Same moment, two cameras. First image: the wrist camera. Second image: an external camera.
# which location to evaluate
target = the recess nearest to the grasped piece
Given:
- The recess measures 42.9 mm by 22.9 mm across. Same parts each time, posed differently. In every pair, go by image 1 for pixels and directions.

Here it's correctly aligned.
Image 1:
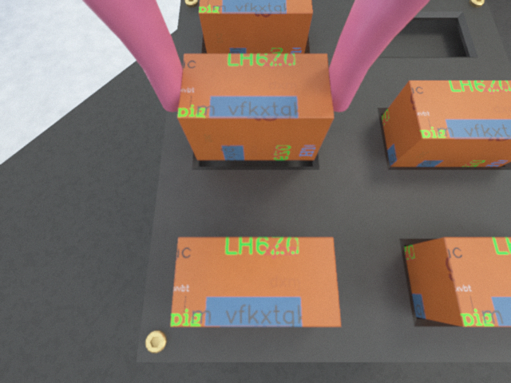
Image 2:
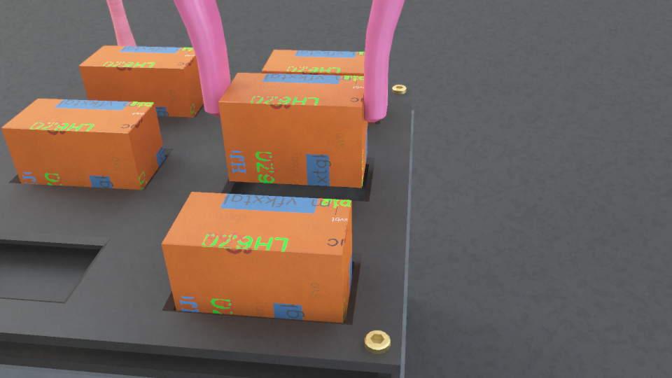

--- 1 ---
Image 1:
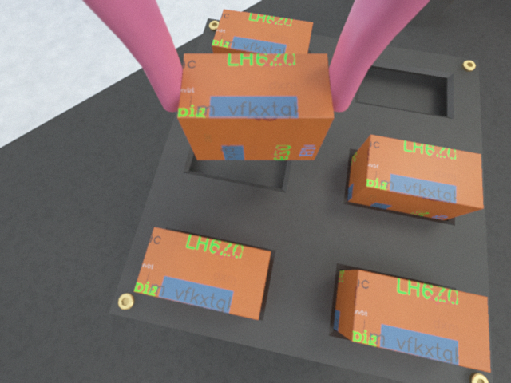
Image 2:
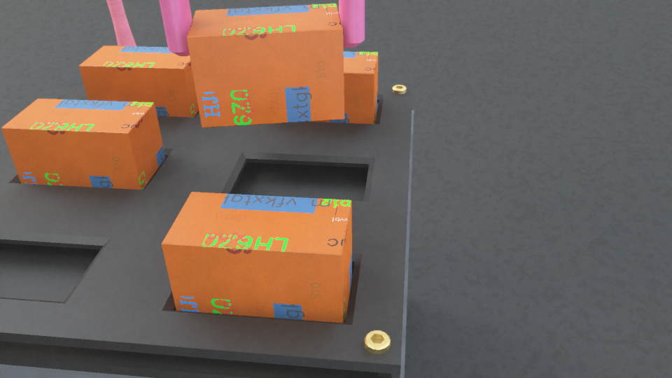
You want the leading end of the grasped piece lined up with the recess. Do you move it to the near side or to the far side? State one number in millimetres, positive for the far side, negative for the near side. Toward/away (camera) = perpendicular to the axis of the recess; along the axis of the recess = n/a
2.3

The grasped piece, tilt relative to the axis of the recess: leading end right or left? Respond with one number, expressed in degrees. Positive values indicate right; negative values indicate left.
0

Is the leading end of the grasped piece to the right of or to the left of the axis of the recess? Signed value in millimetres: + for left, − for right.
-7.0

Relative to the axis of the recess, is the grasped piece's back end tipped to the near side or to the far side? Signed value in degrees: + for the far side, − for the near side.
1

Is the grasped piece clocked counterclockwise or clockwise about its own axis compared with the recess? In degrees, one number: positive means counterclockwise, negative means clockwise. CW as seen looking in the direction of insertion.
12

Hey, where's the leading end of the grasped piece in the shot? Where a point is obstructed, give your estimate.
(255, 133)

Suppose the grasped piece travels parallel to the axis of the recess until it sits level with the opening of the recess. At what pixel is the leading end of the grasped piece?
(255, 158)

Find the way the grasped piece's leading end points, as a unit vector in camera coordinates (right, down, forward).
[0.00, 0.33, 0.94]
